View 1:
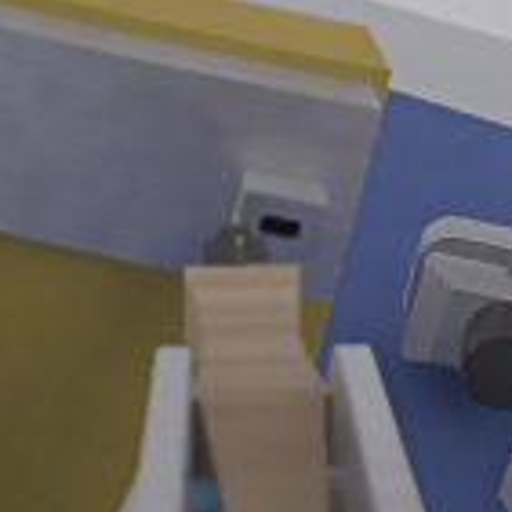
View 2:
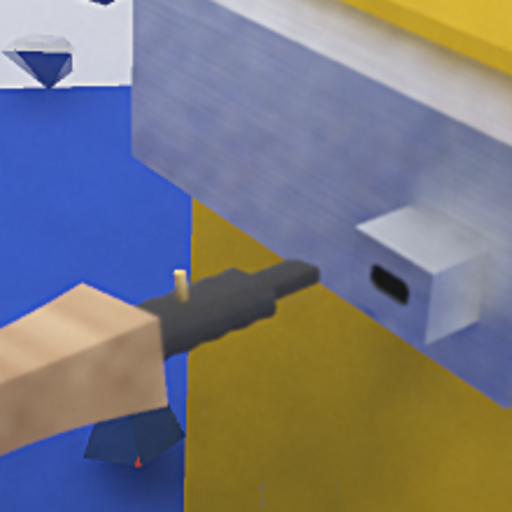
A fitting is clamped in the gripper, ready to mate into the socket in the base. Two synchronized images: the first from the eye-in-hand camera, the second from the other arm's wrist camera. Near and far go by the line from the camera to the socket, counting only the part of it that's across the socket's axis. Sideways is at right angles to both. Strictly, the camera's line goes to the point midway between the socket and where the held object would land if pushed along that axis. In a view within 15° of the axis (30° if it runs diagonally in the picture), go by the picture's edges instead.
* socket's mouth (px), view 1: [279, 227]
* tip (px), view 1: [232, 230]
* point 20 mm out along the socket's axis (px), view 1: [287, 288]
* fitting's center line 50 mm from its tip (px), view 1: [258, 417]
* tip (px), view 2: [306, 269]
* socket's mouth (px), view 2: [389, 285]
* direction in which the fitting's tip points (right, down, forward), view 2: [0.80, -0.23, 0.55]
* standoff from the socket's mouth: 5.5 mm
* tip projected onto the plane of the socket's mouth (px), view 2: [346, 254]
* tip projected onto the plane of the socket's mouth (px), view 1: [232, 215]
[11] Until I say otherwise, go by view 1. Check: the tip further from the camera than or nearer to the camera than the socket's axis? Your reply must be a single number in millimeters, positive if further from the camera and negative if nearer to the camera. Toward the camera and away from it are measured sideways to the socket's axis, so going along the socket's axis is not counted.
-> -2.3
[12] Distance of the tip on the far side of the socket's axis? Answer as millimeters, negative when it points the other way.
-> -2.3
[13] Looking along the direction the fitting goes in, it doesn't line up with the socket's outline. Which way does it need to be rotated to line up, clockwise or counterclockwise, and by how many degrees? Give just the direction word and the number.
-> clockwise 12
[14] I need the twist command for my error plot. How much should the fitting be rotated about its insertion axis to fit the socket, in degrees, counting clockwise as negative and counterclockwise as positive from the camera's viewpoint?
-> -12°
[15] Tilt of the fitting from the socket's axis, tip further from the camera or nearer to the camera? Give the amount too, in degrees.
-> further, 1°
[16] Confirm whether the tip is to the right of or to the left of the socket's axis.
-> left
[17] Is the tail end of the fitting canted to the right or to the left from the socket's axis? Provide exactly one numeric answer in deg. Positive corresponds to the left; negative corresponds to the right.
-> -2
